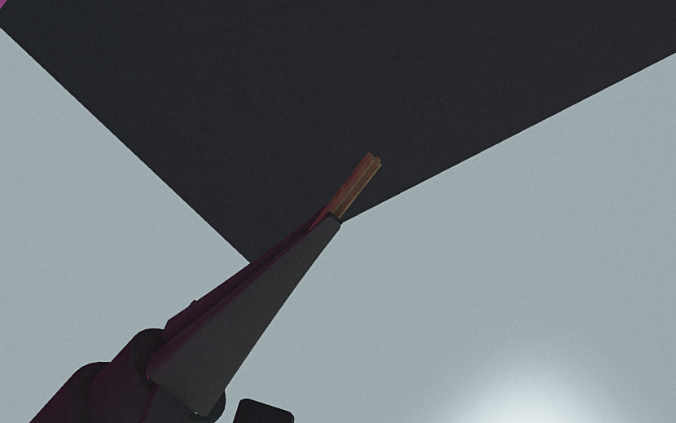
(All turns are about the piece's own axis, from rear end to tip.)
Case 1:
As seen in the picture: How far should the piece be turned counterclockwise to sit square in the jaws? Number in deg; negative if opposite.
31
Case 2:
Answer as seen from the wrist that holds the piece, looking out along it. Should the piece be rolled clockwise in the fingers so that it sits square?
Yes
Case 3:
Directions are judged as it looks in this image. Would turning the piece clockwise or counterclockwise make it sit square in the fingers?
Counterclockwise
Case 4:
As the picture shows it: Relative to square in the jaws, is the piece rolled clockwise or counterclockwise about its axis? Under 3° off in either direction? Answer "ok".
Clockwise
